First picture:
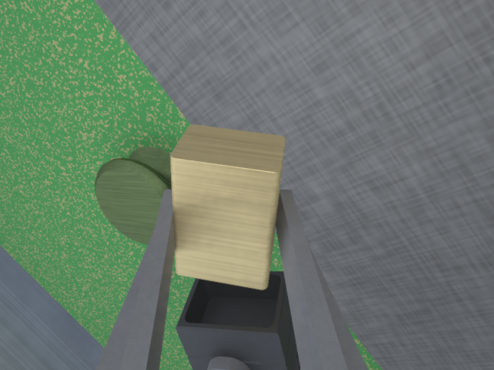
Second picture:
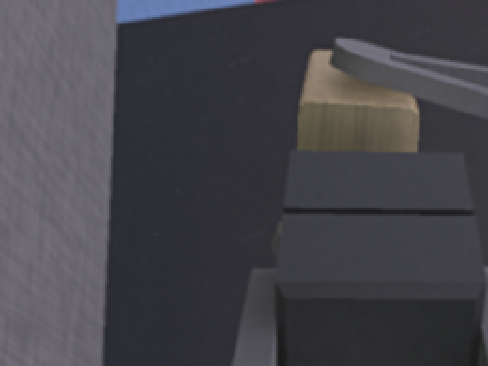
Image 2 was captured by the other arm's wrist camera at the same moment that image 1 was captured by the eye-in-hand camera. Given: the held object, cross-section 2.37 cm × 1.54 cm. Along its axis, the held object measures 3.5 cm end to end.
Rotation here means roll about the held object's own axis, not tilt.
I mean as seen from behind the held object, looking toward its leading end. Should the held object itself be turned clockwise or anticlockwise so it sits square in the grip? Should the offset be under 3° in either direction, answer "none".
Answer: Anticlockwise

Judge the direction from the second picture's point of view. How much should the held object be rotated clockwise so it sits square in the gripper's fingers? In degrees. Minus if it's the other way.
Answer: +13

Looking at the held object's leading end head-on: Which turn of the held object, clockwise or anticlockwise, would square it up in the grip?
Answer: Clockwise
